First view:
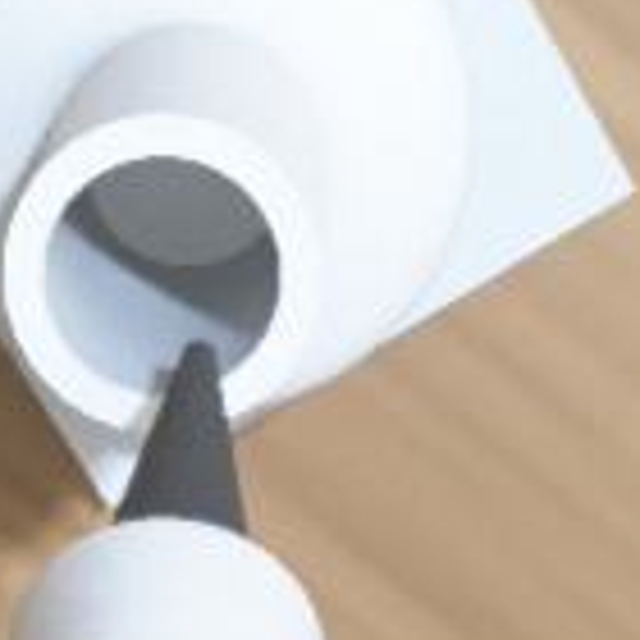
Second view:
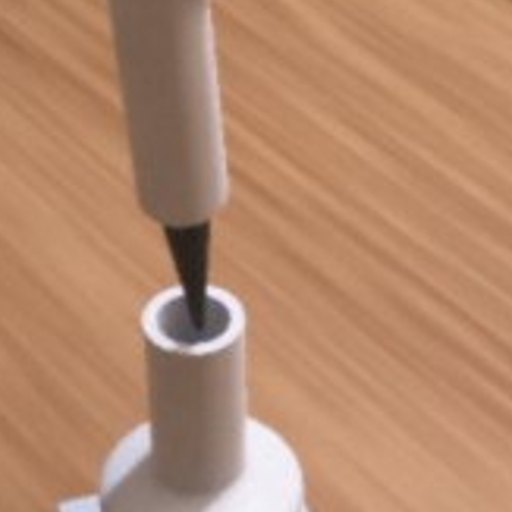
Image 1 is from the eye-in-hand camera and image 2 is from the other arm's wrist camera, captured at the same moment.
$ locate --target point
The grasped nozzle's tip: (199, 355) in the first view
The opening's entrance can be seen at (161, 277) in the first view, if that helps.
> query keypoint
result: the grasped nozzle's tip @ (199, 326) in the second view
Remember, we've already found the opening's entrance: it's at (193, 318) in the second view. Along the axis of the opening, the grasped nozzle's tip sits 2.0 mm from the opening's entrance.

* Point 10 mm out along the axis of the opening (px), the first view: (151, 322)
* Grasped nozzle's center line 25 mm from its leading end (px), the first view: (174, 579)
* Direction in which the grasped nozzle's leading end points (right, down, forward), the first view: [0.09, -0.57, 0.82]
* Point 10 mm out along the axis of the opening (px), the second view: (191, 272)
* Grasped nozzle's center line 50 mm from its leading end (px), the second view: (172, 113)
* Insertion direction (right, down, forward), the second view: [0.03, 0.81, 0.58]
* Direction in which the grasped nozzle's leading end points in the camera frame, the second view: [0.08, 0.71, 0.70]
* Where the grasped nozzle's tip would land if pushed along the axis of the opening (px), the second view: (199, 335)
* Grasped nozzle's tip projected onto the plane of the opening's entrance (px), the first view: (200, 346)
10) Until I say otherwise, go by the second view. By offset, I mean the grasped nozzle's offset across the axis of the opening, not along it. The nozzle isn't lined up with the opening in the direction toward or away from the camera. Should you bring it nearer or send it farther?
Farther
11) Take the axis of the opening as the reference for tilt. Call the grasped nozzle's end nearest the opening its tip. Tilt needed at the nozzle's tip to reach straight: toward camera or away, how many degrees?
Toward, 9°
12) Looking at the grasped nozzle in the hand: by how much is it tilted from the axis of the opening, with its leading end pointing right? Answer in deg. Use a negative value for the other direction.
3
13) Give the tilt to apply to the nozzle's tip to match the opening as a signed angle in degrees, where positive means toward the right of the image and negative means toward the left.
-3°
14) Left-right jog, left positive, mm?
0.9 mm
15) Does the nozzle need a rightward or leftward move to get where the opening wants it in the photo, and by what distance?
Leftward, 0.9 mm
